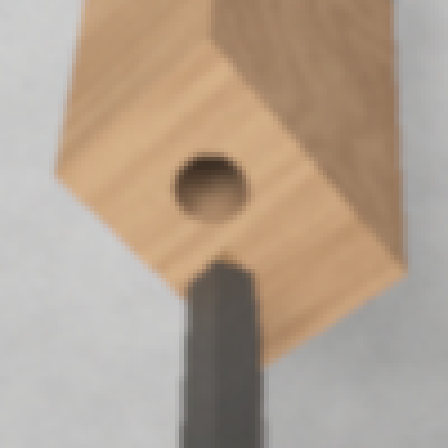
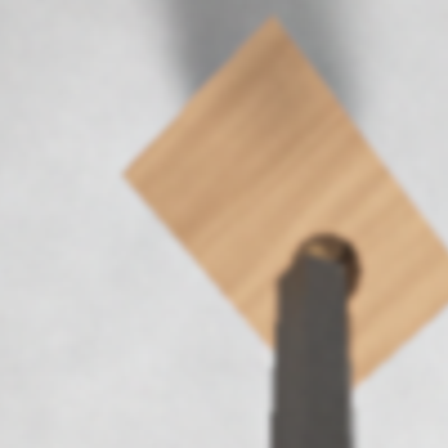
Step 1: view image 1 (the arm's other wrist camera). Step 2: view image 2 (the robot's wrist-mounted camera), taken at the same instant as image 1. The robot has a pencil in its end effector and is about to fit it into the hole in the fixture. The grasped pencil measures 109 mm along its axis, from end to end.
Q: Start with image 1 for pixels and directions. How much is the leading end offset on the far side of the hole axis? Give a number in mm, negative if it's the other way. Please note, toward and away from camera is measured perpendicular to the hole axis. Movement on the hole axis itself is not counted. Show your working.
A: Leading end at x=223, y=252, hole at x=211, y=189
Gap along the axis ≈ 6.3 mm
Pushed straight in, it lands at x=226, y=218
Its miss has a component of 27.1 px farther from the camera
Scale that way ≈ 7.73 px/mm
Offset = 27.1 / 7.73 = 3.5 mm
Answer: 3.5
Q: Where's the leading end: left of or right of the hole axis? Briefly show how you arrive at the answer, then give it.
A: Leading end at x=223, y=252, hole at x=211, y=189
Gap along the axis ≈ 6.3 mm
Pushed straight in, it lands at x=226, y=218
Its miss has a component of 16.4 px right
Scale that way ≈ 8.49 px/mm
Offset = 16.4 / 8.49 = 1.9 mm
Answer: Right
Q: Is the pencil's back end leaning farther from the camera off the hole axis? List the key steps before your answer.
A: Leading end at x=223, y=252
30 mm back along its center line: x=223, y=372
If it were straight, that would be at x=213, y=438
The difference has a component of 58.8 px closer to the camera
At about 7.55 px/mm, that's 58.8 / 7.55 = 7.8 mm
Its back end leans asin(7.8 / 30) = 15° that way, so its leading end points farther from the camera
Answer: No
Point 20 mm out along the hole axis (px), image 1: x=203, y=304
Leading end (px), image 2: x=313, y=246
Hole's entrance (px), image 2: x=325, y=272
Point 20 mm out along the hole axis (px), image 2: x=334, y=297
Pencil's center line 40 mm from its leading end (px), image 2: x=313, y=415
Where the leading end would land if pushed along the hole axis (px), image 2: x=311, y=240
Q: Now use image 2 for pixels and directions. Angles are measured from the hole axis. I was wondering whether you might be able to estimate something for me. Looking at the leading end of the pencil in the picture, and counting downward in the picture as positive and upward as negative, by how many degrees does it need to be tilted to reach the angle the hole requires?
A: +15°
